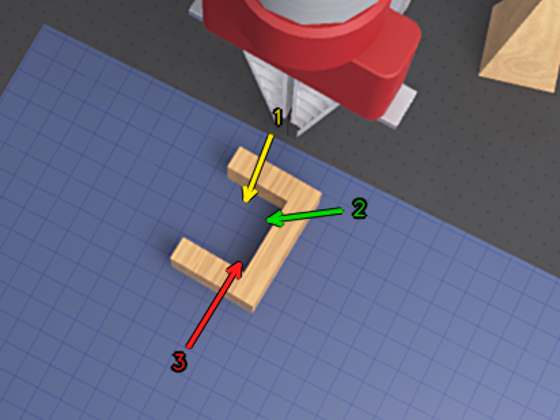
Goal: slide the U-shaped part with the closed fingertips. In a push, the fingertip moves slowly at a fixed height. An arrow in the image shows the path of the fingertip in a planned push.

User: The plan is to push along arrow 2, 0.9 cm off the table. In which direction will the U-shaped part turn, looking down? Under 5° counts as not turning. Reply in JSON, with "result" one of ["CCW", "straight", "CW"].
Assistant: {"result": "CCW"}
